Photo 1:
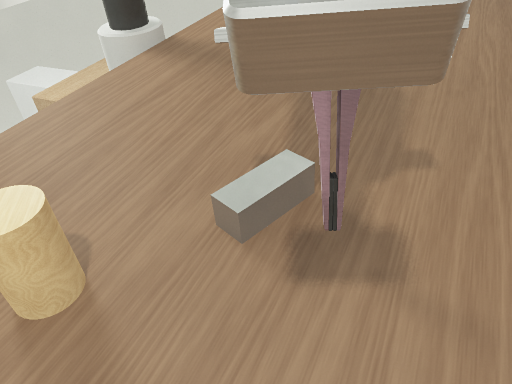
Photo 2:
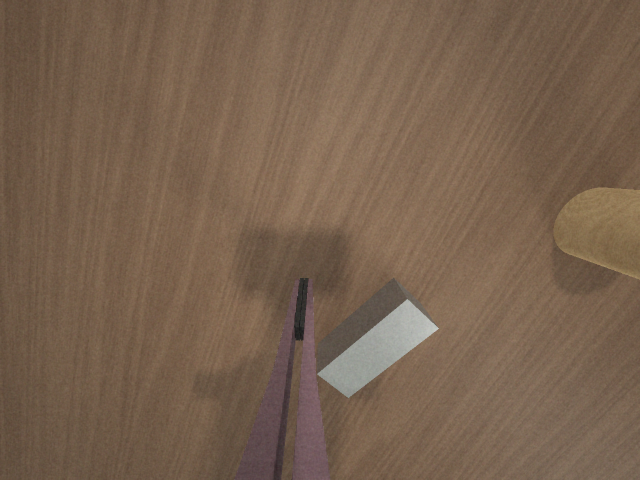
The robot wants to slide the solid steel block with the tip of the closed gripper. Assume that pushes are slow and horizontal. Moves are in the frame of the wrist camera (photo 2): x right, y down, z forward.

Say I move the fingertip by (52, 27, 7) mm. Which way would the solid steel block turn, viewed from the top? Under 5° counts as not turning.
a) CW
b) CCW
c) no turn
a

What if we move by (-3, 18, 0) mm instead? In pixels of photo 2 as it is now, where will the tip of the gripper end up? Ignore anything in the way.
(298, 319)
